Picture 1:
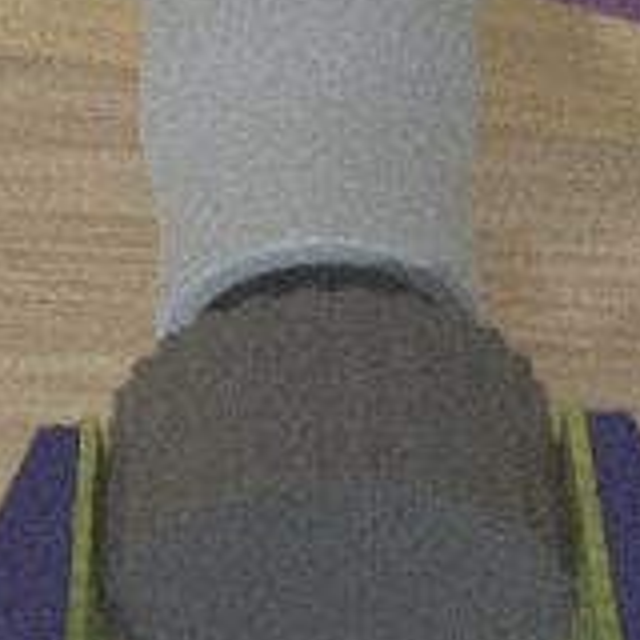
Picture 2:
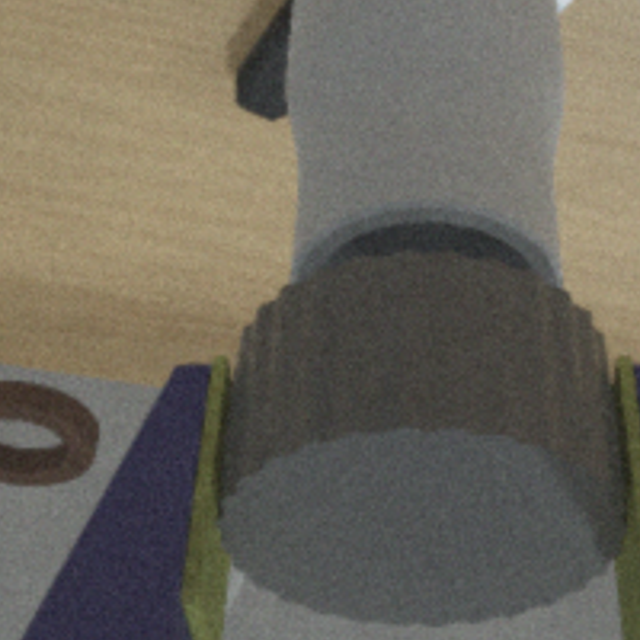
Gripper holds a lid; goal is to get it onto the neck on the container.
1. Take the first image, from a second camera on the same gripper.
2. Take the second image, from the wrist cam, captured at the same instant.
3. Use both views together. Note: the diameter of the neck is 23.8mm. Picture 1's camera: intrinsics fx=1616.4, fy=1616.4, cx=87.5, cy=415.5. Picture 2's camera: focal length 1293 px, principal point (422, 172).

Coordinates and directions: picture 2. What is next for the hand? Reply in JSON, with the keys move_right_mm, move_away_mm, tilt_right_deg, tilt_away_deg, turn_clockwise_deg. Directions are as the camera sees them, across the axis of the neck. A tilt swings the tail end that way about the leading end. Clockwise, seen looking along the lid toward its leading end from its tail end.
{"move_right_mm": 0.3, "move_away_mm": -0.2, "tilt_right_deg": 0, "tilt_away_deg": 0, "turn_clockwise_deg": 0}
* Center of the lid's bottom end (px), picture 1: (325, 434)
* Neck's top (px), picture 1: (317, 353)
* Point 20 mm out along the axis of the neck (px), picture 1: (326, 588)
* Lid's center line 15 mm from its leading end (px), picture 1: (333, 620)
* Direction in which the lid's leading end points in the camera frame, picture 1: [0.06, -0.79, 0.61]
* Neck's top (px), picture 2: (426, 295)
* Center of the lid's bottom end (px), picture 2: (422, 369)
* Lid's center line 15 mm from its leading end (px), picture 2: (422, 536)
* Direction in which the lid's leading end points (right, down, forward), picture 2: [0.00, -0.73, 0.69]
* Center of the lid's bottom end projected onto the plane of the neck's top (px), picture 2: (422, 297)
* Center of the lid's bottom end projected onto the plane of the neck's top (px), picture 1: (322, 352)
